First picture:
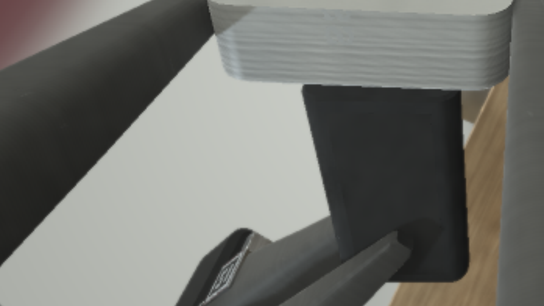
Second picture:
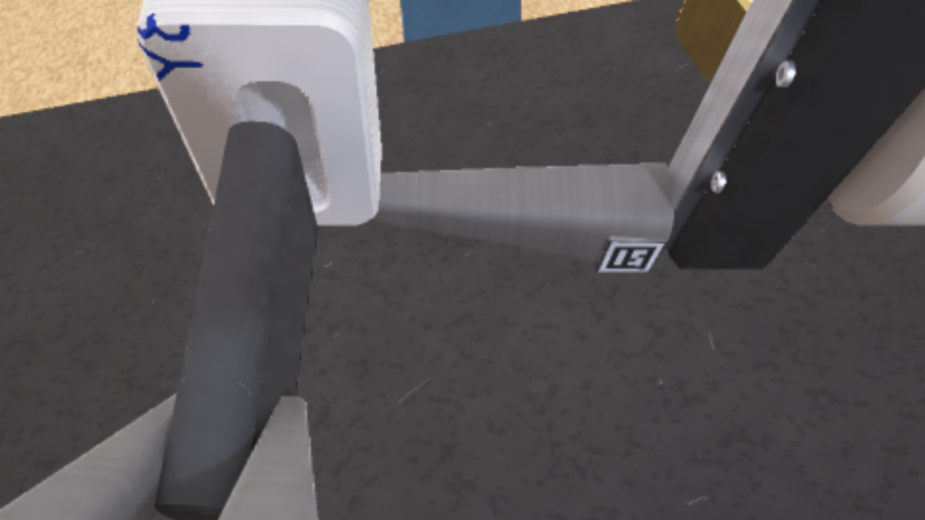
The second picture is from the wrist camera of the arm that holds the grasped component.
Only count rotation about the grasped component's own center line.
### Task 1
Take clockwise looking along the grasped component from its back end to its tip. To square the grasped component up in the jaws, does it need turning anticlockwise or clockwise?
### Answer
Clockwise
